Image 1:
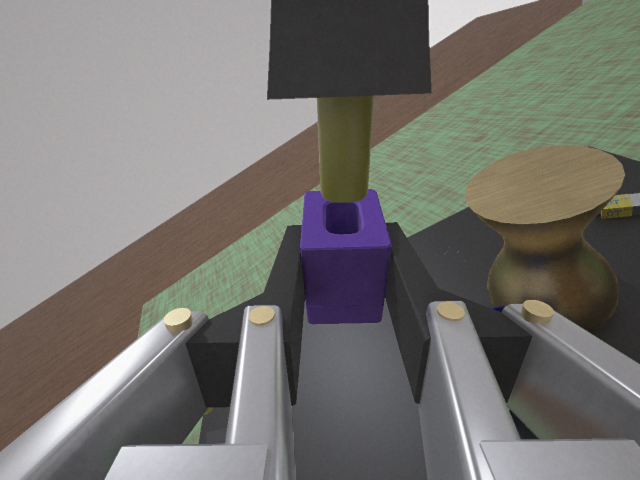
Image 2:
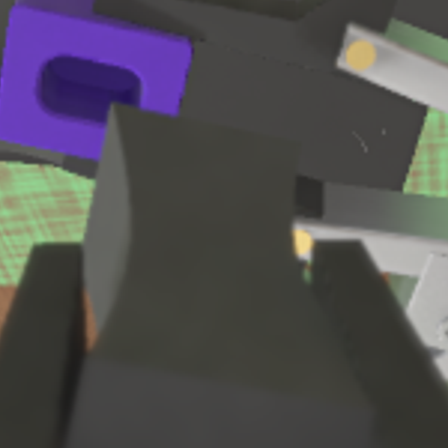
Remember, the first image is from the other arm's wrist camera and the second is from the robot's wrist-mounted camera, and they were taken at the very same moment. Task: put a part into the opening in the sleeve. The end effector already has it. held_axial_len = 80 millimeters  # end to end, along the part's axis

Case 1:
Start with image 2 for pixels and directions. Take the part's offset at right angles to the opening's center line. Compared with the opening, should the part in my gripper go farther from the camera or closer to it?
It should go closer to the camera.
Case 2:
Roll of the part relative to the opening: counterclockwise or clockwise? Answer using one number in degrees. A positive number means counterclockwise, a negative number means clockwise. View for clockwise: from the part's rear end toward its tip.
0
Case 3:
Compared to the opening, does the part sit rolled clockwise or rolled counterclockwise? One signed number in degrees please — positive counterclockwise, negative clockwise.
0
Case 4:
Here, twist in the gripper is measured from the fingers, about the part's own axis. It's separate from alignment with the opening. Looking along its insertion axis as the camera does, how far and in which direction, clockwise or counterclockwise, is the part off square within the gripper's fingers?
It's 13° clockwise off square in the fingers.
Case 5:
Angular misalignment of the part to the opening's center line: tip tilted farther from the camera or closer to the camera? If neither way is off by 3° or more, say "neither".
neither
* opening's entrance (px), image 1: [342, 214]
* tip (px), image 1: [342, 183]
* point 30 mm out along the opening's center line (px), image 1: [343, 104]
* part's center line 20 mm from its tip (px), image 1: [343, 81]
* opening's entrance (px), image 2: [91, 92]
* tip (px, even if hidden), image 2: [180, 153]
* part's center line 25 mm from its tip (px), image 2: [186, 221]
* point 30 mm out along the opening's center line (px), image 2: [80, 156]
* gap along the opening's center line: 18 mm
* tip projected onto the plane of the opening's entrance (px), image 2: [177, 115]
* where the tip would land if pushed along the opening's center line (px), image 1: [342, 247]
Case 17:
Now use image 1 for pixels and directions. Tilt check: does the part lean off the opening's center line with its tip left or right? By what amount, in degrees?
0°
